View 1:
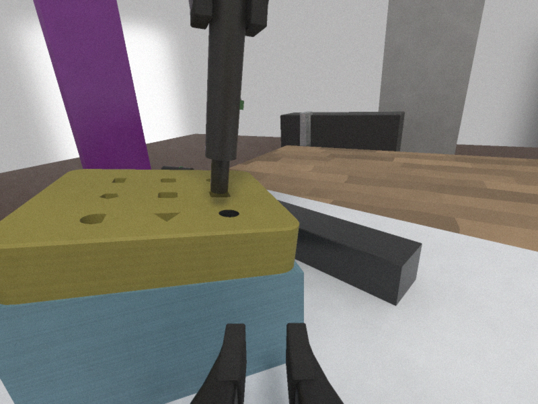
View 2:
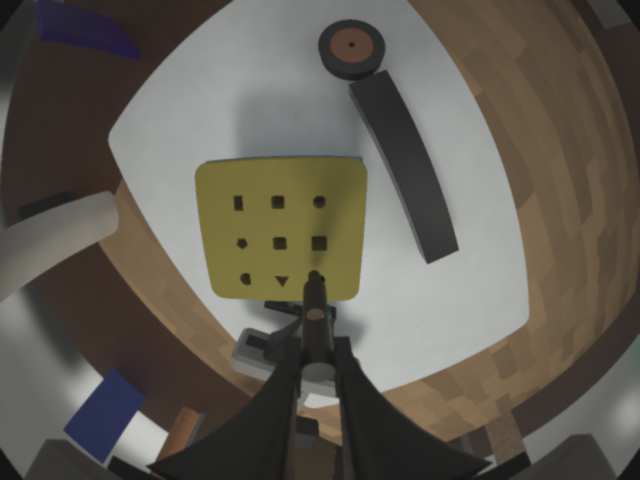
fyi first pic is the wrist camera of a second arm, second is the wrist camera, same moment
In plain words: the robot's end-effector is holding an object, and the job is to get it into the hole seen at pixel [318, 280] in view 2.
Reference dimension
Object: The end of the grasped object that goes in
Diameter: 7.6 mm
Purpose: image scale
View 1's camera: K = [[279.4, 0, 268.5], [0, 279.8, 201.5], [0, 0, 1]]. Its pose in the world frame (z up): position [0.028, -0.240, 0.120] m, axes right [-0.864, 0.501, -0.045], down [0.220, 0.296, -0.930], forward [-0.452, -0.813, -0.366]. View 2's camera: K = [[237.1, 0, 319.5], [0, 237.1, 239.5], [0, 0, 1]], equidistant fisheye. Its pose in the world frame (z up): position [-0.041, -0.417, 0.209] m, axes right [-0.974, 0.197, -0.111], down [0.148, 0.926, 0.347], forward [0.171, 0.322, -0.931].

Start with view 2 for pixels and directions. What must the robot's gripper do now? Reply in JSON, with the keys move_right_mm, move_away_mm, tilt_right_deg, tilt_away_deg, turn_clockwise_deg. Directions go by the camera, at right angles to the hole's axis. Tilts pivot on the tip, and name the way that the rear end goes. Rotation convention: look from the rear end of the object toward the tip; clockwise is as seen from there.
{"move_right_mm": 2.9, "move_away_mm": 8.2, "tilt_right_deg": -1, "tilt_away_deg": -2, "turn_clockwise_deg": 0}
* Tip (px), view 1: [219, 191]
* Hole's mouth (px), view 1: [229, 213]
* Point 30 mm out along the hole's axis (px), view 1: [232, 141]
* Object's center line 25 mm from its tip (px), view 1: [222, 132]
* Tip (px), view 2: [314, 275]
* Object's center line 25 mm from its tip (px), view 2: [315, 298]
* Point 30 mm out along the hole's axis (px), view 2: [319, 307]
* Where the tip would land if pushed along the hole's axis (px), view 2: [314, 269]
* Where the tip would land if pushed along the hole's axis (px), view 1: [218, 206]
